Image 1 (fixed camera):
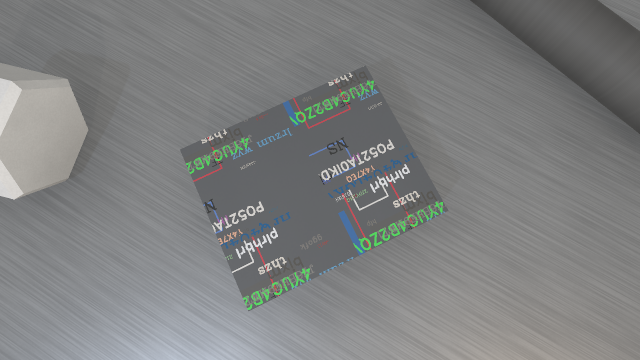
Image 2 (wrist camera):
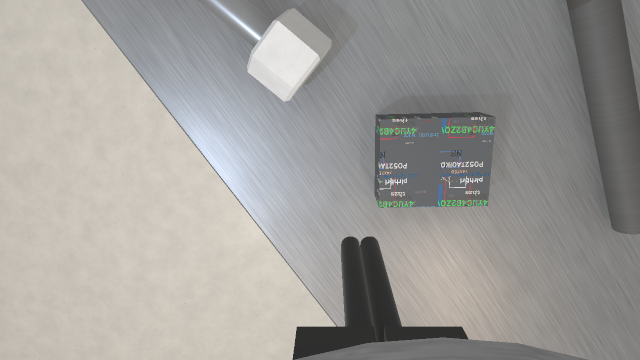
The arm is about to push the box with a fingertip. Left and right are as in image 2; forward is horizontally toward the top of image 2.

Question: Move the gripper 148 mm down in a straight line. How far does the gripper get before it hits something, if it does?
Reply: All the way
